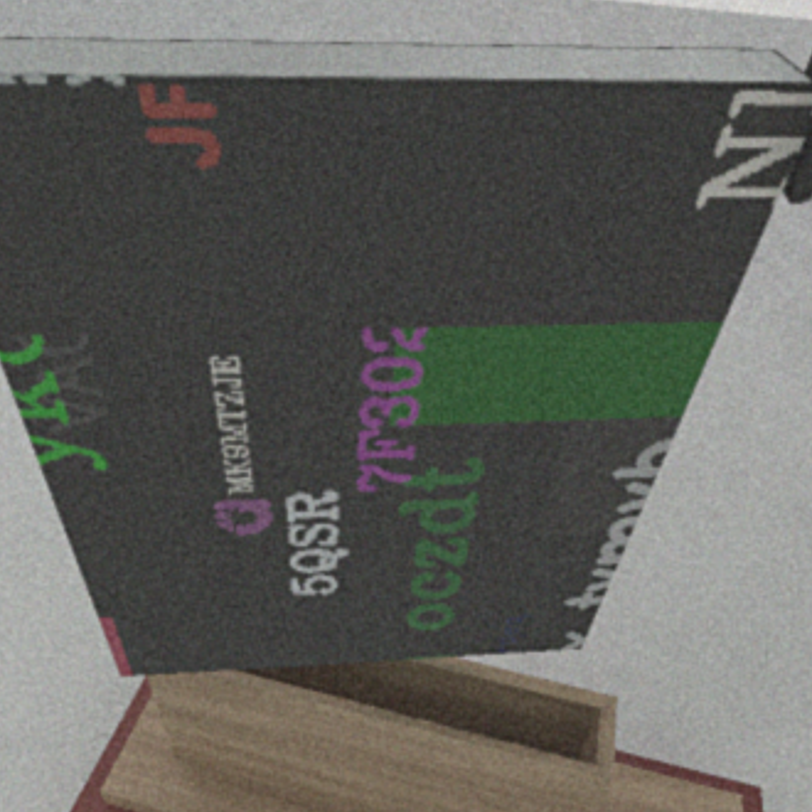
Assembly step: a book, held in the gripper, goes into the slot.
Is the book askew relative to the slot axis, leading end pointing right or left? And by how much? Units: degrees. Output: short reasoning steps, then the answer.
Leading end at (355, 638)
50 mm back along its center line: (363, 442)
If it were straight, that would be at (356, 431)
The difference has a component of 7.1 px right
At about 7.26 px/mm, that's 7.1 / 7.26 = 1.0 mm
Its top leans asin(1.0 / 50) = 1° that way, so its leading end points left
So: left, 1°
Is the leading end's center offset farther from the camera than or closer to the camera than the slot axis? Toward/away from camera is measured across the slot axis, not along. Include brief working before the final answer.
Leading end at (355, 638), slot at (376, 676)
Gap along the axis ≈ 9.3 mm
Pushed straight in, it lands at (354, 666)
Its miss has a component of 9.2 px farther from the camera
Scale that way ≈ 4.66 px/mm
Offset = 9.2 / 4.66 = 2.0 mm
So: farther
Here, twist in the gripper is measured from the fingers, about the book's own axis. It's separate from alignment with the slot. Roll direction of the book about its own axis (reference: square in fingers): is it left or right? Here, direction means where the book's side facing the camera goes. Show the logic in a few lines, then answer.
Across its leading end, its midline runs from (126, 651) to (571, 626)
Square in the fingers, that would run from (130, 633) to (576, 643)
So it's rolled about 5° right
So: right
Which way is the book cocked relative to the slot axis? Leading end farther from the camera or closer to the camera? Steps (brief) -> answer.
If it were straight, the book would be seen about 34° from end-on
It's seen about 31° from end-on
Its top leans 34 - 31 = 3° closer to the camera, so its leading end points farther from the camera
So: farther
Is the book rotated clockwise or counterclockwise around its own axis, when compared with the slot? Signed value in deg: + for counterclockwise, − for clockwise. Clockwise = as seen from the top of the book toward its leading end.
21
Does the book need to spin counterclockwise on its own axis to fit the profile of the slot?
no
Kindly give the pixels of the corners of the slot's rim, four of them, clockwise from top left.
(187, 602), (601, 705), (597, 762), (161, 648)
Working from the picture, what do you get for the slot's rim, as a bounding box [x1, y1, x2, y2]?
[161, 602, 601, 762]
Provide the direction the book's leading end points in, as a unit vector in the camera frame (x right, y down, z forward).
[-0.04, 0.70, 0.71]
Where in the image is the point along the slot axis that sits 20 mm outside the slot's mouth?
(379, 612)
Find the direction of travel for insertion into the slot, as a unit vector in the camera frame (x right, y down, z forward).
[-0.02, 0.74, 0.68]
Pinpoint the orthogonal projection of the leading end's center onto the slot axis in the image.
(377, 648)
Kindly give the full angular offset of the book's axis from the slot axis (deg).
3°
